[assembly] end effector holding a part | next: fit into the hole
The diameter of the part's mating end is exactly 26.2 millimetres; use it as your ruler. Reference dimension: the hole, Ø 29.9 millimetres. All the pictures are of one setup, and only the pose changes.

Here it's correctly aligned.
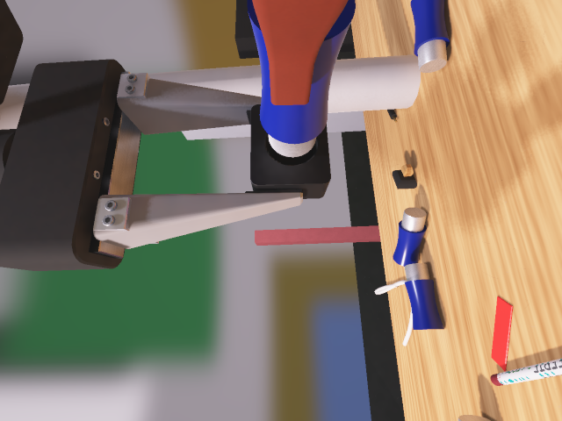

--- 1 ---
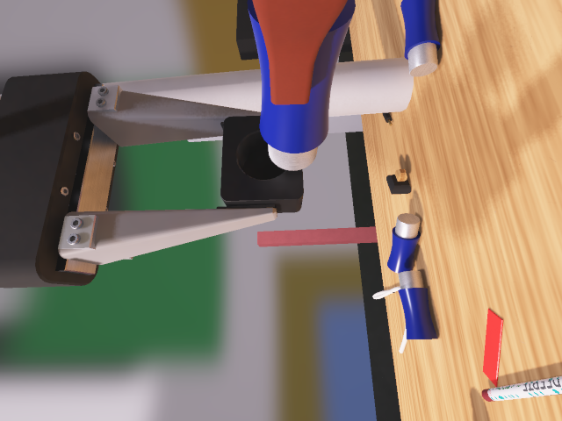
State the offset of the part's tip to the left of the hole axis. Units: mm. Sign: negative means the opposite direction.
-15.4
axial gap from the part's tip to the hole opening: 1.8 mm

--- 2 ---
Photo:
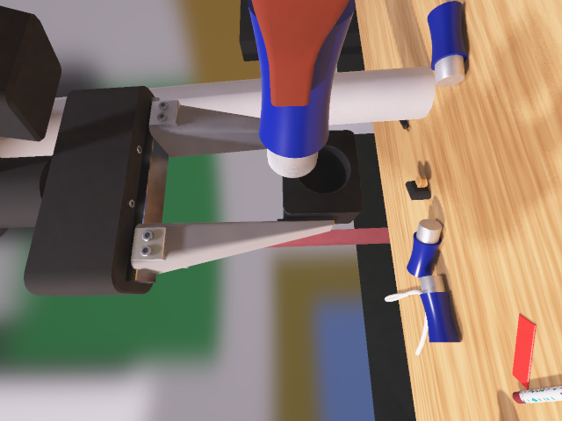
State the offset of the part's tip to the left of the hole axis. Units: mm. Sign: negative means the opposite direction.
+17.7
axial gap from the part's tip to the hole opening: 11.5 mm

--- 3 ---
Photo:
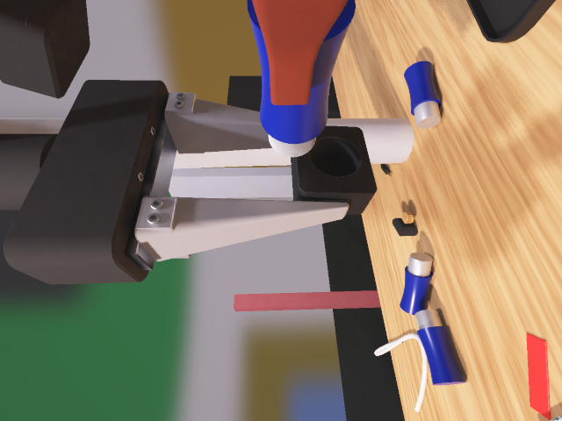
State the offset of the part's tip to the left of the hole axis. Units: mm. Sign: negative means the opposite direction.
+26.7
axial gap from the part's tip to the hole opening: 11.2 mm

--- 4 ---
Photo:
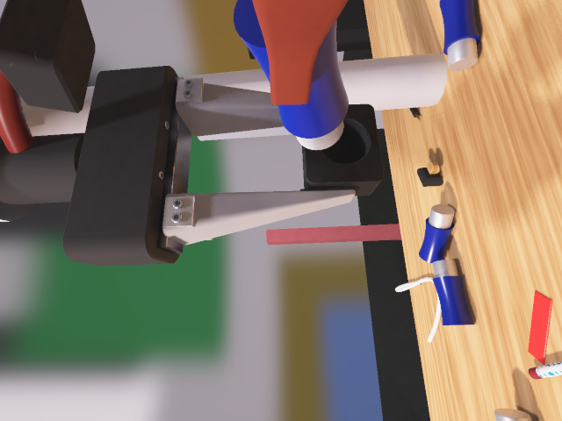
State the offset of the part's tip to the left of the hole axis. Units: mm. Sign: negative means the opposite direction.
+15.0
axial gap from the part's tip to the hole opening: 13.7 mm

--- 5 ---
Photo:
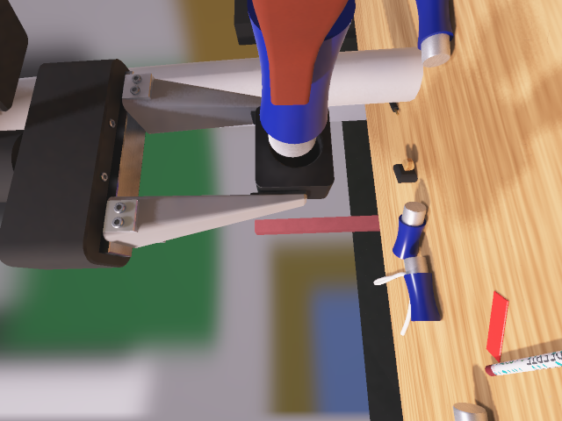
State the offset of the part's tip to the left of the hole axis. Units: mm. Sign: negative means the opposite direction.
+2.5
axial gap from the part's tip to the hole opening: 6.1 mm

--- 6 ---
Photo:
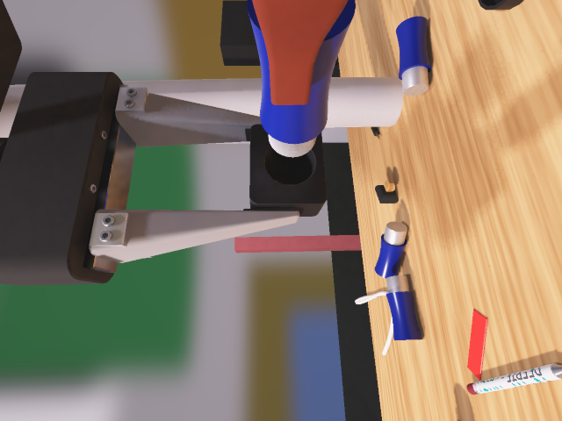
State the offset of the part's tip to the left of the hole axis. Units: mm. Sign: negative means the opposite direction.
+1.5
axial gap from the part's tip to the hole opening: 13.0 mm

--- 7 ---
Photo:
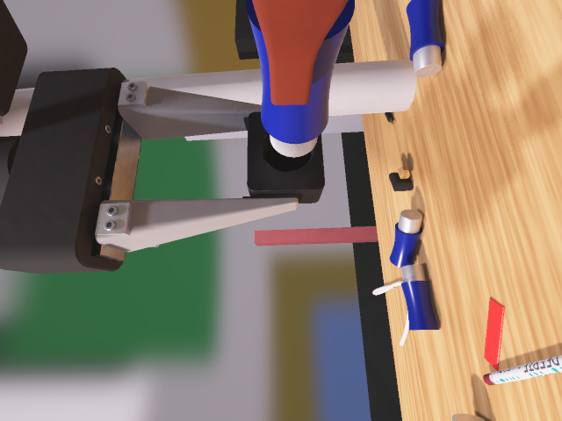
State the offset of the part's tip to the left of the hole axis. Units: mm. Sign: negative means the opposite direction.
-3.2
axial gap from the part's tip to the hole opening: 9.7 mm
